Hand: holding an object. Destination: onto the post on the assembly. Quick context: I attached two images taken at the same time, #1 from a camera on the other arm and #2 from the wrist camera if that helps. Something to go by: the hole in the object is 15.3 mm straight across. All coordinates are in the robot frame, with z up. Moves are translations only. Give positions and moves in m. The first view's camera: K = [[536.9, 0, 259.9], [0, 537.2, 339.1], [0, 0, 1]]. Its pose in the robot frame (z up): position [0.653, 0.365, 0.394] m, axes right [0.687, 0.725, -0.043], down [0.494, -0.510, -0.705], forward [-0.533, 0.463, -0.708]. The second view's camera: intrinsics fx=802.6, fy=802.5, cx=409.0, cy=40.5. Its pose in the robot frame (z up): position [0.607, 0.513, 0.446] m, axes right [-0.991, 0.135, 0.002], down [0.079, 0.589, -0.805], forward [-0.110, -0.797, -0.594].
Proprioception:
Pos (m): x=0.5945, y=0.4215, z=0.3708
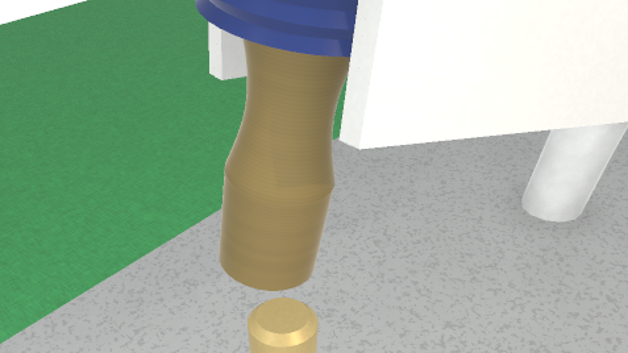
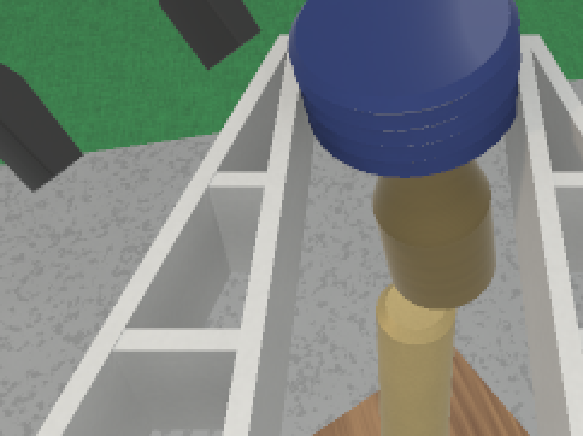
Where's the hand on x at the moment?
0.5945
